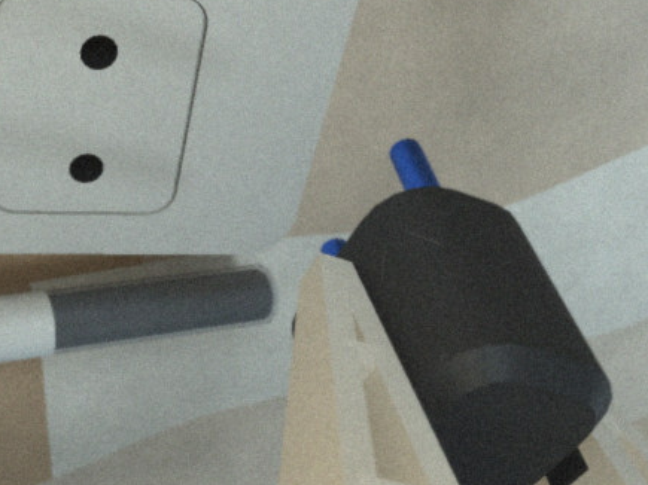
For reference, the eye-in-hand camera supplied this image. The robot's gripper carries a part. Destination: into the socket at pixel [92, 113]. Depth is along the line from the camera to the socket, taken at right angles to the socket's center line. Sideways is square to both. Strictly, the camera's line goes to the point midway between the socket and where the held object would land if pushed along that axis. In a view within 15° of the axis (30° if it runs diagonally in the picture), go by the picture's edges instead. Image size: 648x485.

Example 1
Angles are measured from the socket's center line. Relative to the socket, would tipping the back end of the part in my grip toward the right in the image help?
Yes
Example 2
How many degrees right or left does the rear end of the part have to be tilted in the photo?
6° right.
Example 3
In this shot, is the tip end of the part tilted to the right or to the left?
It's tilted to the right.
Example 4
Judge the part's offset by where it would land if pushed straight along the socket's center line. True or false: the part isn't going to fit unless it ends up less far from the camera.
True
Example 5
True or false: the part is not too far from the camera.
False
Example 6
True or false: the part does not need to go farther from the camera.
True
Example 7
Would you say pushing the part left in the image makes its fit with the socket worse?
No
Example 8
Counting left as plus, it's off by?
-32 mm
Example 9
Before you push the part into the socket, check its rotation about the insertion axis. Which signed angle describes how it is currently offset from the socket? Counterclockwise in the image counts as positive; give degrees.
-16°
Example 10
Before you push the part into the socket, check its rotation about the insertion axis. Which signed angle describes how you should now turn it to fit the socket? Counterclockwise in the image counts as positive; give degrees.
+16°
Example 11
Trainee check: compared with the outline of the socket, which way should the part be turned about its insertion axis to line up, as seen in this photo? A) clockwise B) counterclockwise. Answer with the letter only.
B
